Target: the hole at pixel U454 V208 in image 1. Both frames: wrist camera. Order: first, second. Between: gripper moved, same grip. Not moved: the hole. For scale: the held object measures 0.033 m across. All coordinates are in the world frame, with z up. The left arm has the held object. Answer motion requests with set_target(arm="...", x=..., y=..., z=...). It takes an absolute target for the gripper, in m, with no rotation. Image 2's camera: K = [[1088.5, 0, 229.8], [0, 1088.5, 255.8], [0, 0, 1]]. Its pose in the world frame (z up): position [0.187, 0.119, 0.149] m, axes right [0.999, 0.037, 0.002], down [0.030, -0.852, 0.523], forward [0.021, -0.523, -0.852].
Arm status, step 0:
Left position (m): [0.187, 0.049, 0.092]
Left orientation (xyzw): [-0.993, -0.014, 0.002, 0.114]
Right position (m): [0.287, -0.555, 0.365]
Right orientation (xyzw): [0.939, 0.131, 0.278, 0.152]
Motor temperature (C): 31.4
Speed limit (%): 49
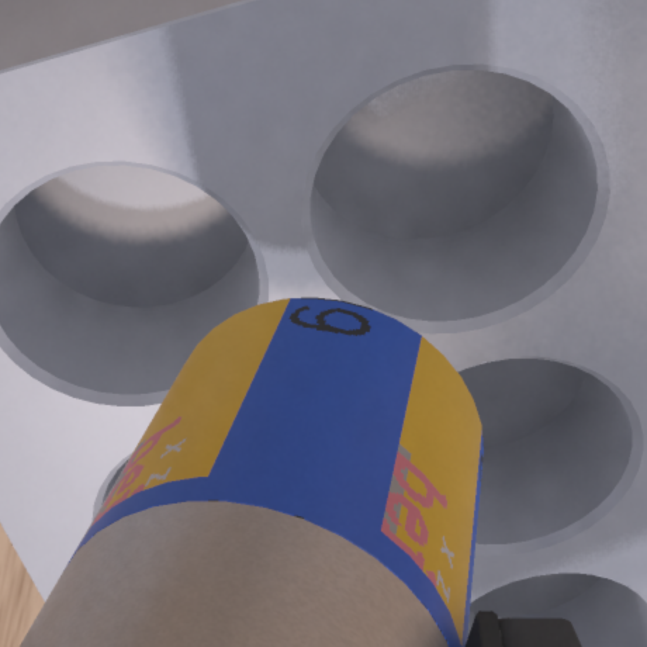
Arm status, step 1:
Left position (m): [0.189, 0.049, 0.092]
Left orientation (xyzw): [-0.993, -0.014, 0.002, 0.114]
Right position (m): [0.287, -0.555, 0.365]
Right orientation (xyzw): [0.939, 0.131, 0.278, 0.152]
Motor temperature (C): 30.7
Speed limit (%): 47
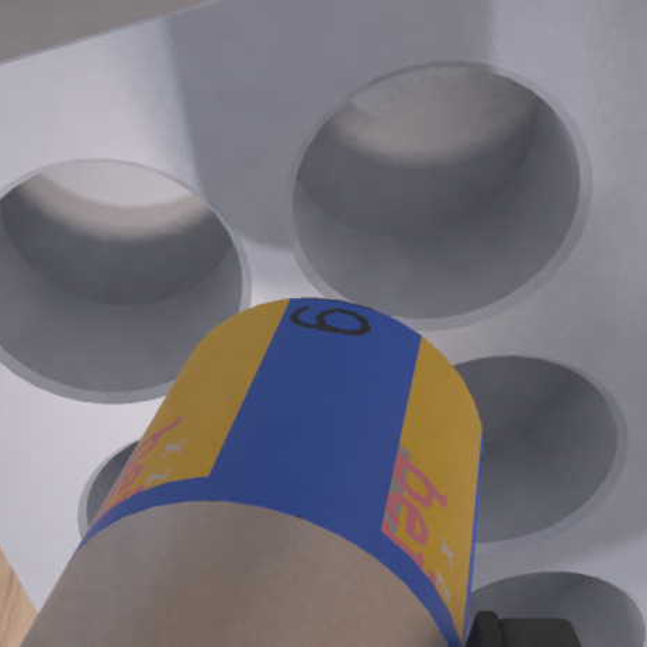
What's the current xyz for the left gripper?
[0.189, 0.049, 0.092]

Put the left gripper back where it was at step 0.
set_target(arm="left", x=0.187, y=0.049, z=0.092)

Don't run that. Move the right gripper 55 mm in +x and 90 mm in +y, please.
set_target(arm="right", x=0.342, y=-0.465, z=0.365)
